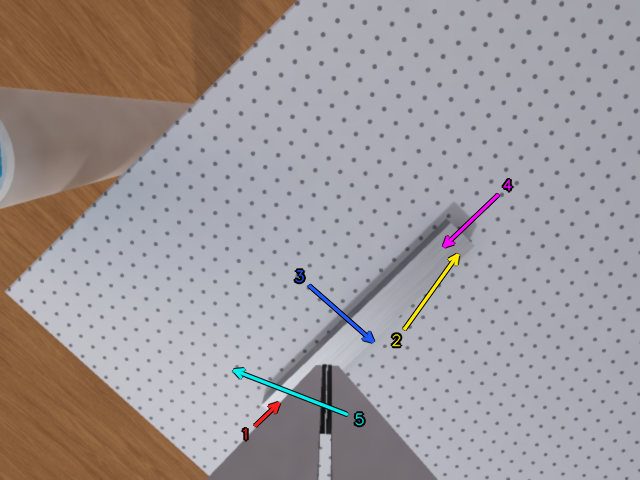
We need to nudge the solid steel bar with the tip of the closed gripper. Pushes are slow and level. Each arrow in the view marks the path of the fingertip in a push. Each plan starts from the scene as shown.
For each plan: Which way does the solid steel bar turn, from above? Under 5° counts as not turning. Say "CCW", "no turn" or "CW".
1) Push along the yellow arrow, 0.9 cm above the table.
no turn
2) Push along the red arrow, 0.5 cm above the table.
no turn
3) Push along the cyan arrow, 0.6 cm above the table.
CW
